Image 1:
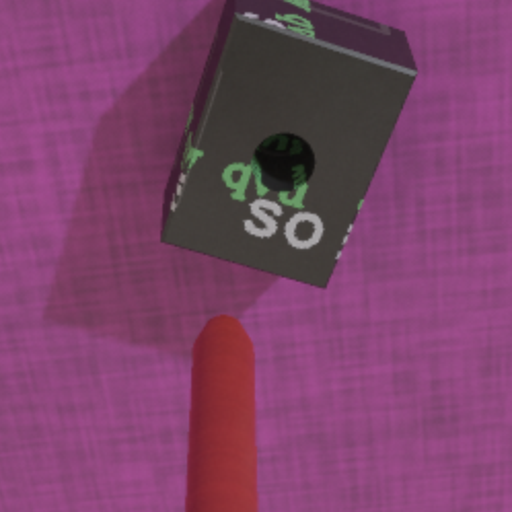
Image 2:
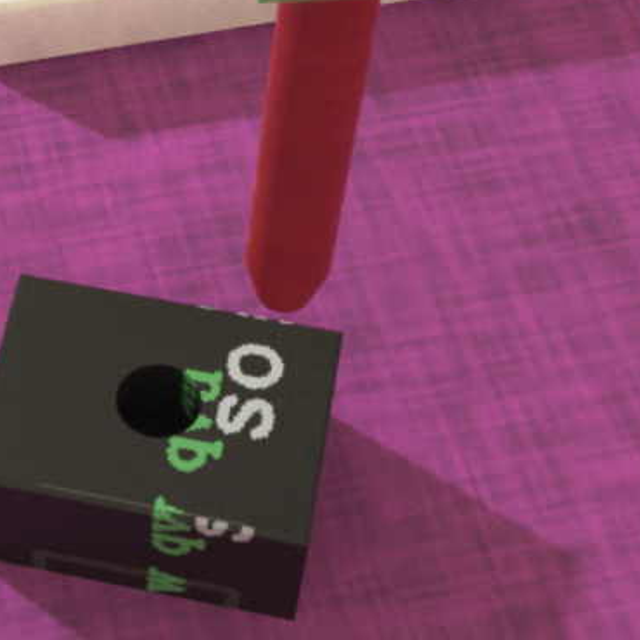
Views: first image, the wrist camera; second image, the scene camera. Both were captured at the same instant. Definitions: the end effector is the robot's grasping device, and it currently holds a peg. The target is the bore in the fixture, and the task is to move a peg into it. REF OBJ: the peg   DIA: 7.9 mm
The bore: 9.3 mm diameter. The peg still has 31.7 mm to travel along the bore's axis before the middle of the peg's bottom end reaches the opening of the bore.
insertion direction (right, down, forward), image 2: [0.01, 0.63, 0.78]
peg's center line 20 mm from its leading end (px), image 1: (222, 421)
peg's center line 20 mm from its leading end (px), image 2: (304, 156)
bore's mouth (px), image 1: (283, 162)
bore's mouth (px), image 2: (158, 400)
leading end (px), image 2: (283, 289)
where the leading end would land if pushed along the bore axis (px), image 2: (257, 465)
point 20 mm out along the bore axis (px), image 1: (289, 226)
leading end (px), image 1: (223, 332)
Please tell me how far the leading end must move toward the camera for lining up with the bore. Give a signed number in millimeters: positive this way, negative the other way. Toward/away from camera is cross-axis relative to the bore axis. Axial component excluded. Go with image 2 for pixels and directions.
-6.4
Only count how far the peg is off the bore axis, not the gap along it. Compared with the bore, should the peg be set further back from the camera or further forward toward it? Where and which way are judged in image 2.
Further back
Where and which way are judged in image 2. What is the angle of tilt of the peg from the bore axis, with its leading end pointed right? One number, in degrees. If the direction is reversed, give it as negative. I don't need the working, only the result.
0
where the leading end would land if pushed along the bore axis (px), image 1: (223, 220)
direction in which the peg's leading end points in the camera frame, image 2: [0.00, 0.62, 0.78]
